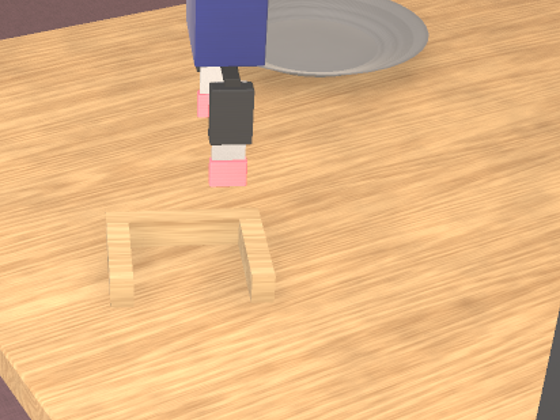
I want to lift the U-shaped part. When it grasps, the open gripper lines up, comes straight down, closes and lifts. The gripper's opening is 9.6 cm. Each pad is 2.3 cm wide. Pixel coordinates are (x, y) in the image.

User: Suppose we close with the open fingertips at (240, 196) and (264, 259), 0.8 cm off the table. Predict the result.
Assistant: A finger hits the U-shaped part on the way in.
